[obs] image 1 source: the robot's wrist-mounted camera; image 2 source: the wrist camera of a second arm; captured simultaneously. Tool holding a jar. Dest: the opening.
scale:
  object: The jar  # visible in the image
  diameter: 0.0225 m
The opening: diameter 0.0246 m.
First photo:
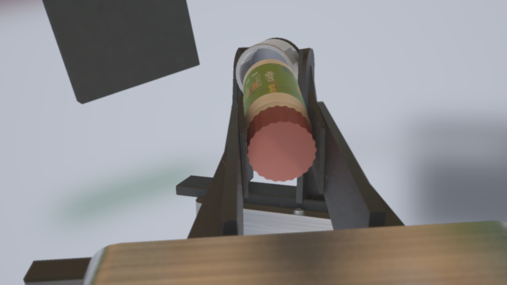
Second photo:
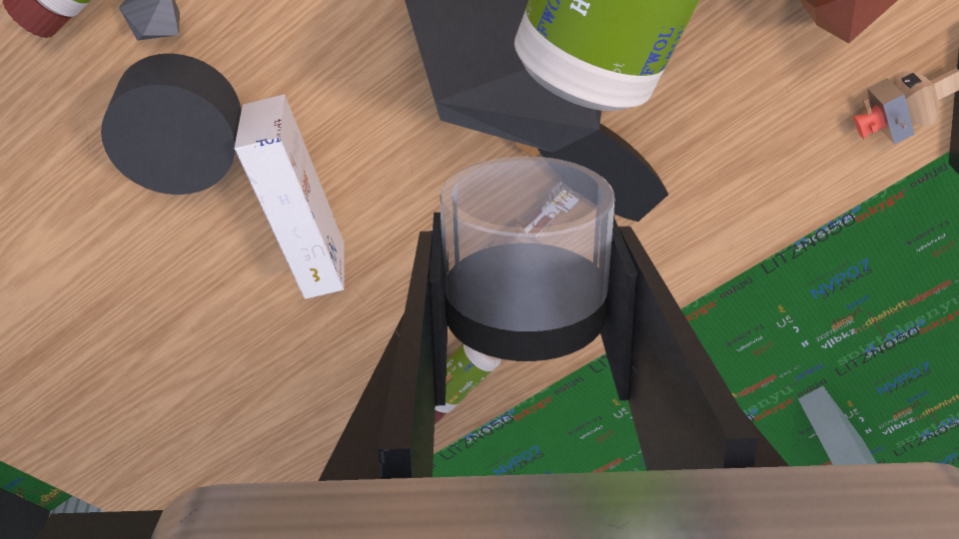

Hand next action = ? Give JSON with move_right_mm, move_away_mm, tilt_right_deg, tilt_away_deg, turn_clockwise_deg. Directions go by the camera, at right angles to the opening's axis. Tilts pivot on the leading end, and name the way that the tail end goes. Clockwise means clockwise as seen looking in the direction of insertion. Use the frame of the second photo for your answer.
{"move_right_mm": -7.7, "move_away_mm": -1.2, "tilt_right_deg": -19, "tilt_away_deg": 7, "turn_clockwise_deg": 0}
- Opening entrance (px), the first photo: (264, 74)
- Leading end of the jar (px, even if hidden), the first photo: (269, 83)
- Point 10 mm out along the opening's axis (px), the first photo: (258, 79)
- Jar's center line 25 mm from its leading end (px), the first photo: (273, 106)
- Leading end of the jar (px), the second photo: (578, 76)
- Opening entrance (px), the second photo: (526, 191)
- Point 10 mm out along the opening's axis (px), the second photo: (527, 135)
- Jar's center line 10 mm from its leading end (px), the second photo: (604, 17)
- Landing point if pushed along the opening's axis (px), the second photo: (573, 189)
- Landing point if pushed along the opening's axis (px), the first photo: (280, 74)
